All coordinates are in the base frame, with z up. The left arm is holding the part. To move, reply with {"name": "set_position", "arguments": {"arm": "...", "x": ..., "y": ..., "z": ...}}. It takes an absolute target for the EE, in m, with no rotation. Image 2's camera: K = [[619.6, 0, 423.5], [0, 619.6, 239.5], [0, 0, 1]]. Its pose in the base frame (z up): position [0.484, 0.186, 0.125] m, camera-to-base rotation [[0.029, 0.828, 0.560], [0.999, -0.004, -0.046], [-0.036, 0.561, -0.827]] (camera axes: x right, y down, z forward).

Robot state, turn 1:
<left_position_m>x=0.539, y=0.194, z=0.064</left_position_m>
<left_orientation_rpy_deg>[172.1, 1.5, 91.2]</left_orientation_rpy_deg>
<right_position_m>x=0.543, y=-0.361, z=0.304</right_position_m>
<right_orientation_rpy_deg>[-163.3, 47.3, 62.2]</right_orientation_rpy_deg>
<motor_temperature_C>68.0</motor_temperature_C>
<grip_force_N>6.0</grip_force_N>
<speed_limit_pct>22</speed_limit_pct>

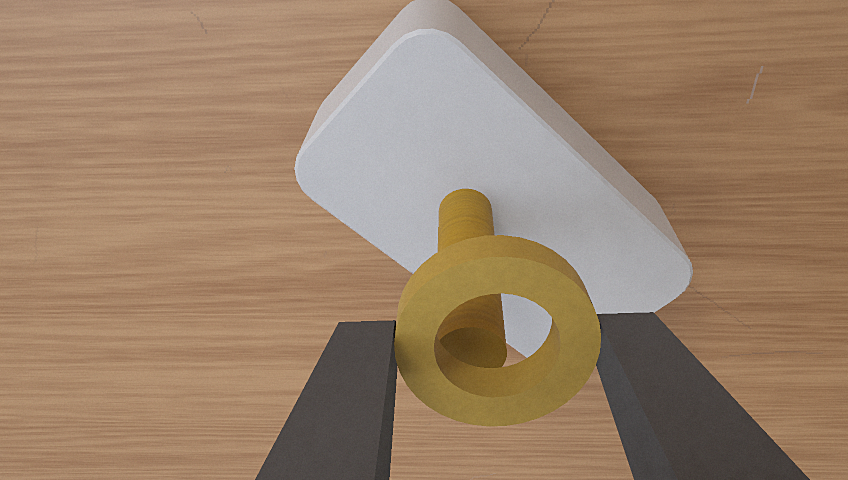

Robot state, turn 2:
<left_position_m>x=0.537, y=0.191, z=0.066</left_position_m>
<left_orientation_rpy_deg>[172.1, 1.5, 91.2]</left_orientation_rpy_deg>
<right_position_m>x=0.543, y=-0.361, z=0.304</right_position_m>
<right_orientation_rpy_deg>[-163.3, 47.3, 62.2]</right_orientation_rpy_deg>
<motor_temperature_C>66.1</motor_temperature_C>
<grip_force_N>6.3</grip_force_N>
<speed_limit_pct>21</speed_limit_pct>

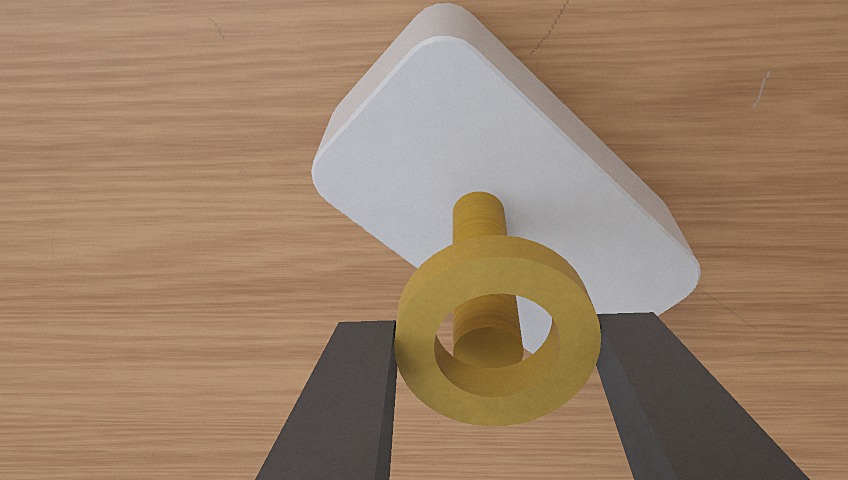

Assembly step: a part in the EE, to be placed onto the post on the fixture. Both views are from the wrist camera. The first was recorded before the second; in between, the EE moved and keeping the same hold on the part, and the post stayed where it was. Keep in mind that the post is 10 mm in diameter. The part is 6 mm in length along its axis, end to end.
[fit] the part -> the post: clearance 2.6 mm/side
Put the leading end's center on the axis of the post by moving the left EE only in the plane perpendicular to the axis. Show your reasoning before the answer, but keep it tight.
Now at x=0.537, y=0.191, z=0.066
Move by x=0.009, y=0.000, z=0.000
x: 0.537 + 0.009 = 0.546
y: 0.191 + 0.000 = 0.191
z: 0.066 + 0.000 = 0.066
Answer: {"name": "set_position", "arguments": {"arm": "left", "x": 0.546, "y": 0.191, "z": 0.066}}
